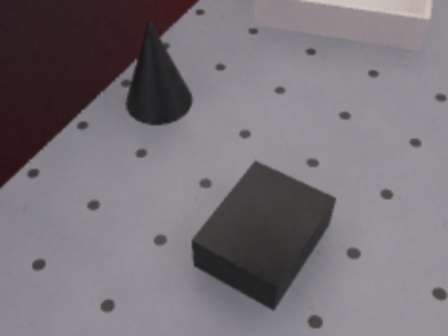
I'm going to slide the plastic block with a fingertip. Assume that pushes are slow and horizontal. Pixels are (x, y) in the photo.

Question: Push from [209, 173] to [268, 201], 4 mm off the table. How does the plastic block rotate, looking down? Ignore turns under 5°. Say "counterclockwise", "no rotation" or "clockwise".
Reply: clockwise
